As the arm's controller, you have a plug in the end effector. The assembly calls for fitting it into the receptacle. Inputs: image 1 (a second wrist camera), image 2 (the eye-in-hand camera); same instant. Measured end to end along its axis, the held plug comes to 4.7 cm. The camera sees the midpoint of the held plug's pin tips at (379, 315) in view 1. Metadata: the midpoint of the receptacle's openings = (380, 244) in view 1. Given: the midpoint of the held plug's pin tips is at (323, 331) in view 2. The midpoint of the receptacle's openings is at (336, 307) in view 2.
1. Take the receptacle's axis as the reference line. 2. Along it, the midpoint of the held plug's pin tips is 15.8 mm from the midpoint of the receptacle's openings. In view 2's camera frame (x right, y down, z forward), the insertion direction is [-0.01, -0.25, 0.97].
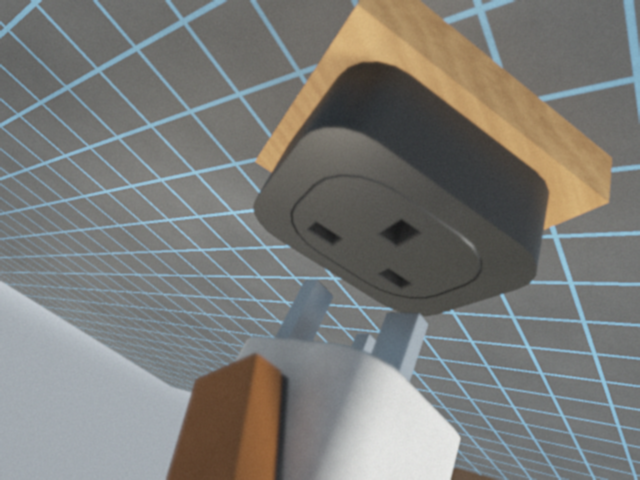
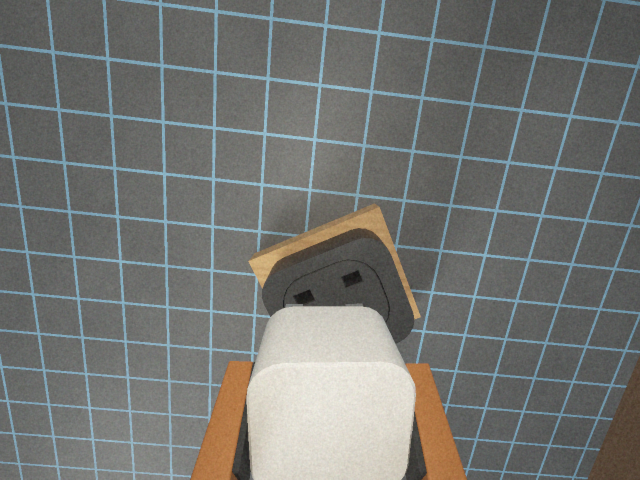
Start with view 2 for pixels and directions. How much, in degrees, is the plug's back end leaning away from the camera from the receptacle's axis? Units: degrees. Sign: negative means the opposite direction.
-1

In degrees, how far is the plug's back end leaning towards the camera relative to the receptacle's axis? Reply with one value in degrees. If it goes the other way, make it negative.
1

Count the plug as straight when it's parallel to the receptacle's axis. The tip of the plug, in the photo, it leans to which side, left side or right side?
left

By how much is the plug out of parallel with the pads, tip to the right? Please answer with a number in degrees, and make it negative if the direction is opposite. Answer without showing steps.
-2

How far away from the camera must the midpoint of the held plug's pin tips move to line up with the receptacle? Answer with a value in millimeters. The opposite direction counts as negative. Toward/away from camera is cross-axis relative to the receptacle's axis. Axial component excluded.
-2

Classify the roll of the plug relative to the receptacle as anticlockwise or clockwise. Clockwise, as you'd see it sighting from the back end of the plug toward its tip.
Clockwise

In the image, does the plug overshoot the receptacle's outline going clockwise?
Yes.
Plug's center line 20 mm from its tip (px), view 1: (345, 400)
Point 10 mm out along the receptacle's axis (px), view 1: (366, 280)
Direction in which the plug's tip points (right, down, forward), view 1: [0.40, -0.76, 0.51]
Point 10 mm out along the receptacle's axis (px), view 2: (337, 319)
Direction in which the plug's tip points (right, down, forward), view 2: [-0.04, -0.24, 0.97]
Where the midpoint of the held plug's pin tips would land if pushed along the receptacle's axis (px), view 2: (323, 312)
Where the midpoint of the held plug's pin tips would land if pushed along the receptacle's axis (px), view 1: (399, 258)

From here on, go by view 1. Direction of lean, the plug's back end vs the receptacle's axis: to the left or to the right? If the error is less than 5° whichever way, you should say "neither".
neither

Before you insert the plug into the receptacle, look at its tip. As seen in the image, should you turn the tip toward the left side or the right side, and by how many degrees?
The left side, 2 degrees
